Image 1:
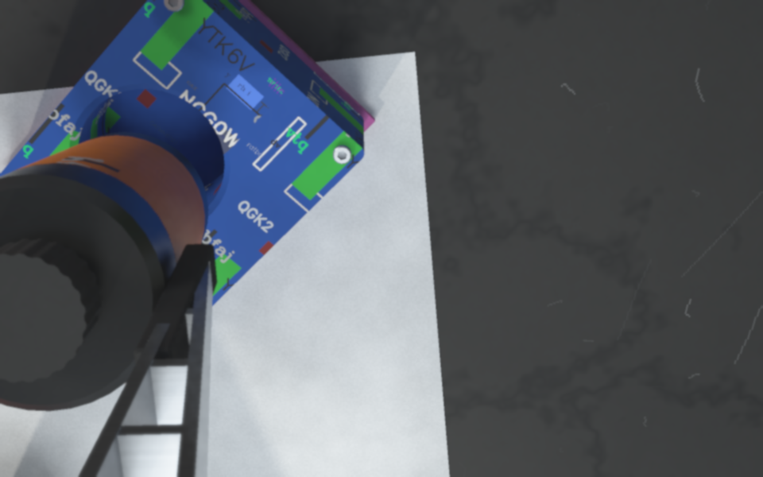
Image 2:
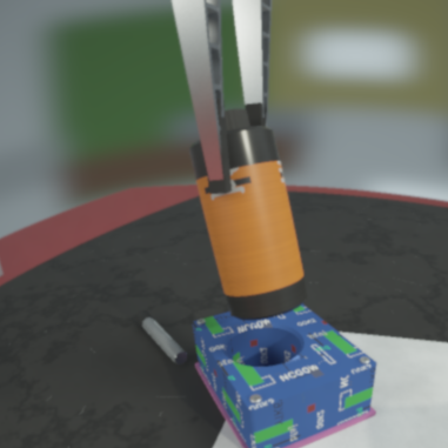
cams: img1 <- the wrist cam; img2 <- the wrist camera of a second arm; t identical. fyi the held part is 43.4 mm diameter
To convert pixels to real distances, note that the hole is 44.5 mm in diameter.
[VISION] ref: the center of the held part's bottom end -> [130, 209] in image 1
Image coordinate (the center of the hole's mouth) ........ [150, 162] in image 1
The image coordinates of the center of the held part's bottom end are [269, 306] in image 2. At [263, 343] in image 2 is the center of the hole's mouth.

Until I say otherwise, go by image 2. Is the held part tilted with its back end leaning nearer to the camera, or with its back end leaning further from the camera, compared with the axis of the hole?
Further
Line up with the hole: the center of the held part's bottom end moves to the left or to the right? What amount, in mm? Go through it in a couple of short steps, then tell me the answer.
Leading end at [269, 306], hole at [263, 343]
Gap along the axis ≈ 24.9 mm
Pushed straight in, it lands at [271, 344]
Its miss has a component of 7.9 px to the right
Scale that way ≈ 1.71 px/mm
Offset = 7.9 / 1.71 = 4.6 mm
Final answer: 4.6 mm left
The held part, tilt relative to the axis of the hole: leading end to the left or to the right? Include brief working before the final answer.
Leading end at [269, 306]
50 mm back along its center line: [248, 217]
If it were straight, that would be at [265, 217]
The difference has a component of 16.6 px to the left
At about 1.98 px/mm, that's 16.6 / 1.98 = 8.4 mm
Its back end leans asin(8.4 / 50) = 10° that way, so its leading end points to the right
Final answer: Right
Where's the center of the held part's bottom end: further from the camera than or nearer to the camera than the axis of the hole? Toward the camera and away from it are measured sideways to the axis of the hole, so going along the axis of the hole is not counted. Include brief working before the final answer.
Image 2: leading end at [269, 306], hole at [263, 343]
Image 1: leading end at [130, 209], hole at [150, 162]
Let g be the gap along the axis, d the offset away from image 2's camera, and s the offset to the right in image 2
s ≈ 4.6 mm
In image 2 it looks 19.8 mm out along the axis: 0.85 g + 0.53 d - 0.01 s = 19.8
In image 1 it looks 14.0 mm out along the axis: 0.4 g - 0.78 d + 0.48 s = 14.0
Solving: g = 24.8 mm, d = -2.4 mm
Final answer: Nearer
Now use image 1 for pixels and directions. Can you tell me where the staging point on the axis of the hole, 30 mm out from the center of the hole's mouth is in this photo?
[125, 198]
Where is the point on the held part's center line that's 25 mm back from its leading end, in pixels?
[113, 225]
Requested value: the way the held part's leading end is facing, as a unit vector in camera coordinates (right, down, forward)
[-0.11, -0.20, 0.97]
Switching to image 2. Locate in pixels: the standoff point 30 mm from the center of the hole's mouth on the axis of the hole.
[260, 296]
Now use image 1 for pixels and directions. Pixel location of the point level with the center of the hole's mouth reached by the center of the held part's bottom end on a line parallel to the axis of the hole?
[150, 178]
